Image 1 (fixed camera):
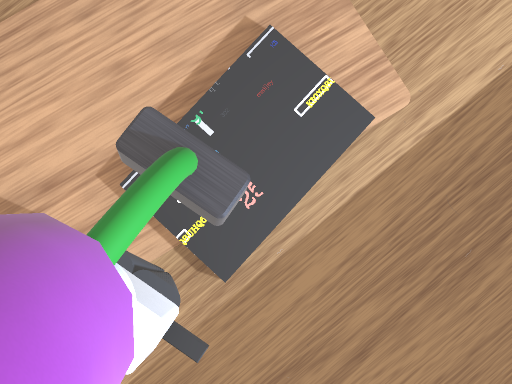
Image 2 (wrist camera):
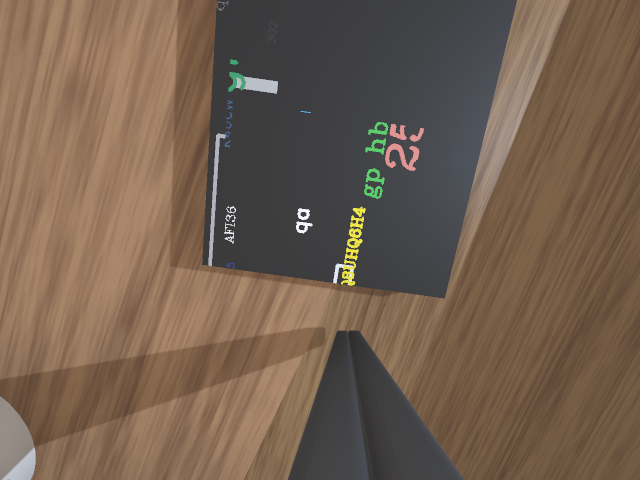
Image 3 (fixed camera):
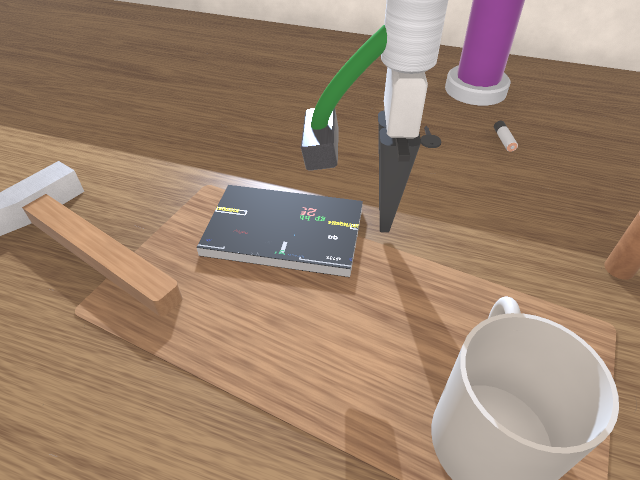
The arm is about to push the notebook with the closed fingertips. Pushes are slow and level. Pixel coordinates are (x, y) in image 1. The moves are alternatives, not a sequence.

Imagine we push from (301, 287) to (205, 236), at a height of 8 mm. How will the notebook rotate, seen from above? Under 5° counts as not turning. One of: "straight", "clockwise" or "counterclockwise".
clockwise

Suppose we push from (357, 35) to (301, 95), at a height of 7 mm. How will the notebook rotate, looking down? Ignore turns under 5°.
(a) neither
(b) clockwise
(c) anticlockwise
a

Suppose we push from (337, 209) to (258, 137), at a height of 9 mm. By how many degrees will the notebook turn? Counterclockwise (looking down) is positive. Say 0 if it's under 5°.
16

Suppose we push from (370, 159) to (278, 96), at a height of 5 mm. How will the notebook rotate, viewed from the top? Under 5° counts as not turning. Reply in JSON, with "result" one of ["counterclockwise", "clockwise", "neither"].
{"result": "counterclockwise"}

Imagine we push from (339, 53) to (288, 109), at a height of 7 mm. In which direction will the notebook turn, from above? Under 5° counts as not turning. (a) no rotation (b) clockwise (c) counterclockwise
a

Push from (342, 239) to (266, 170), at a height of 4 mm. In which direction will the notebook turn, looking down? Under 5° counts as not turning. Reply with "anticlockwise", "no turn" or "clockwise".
no turn
